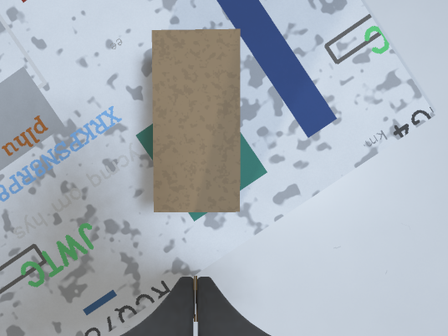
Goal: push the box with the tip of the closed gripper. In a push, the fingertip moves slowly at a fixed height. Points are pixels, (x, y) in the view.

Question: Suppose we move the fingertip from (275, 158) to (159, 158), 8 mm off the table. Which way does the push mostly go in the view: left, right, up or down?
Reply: left

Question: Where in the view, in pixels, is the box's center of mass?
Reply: (196, 126)

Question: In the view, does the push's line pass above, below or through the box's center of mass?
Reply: Below it

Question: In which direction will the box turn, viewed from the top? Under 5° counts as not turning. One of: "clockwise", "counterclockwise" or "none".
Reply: clockwise
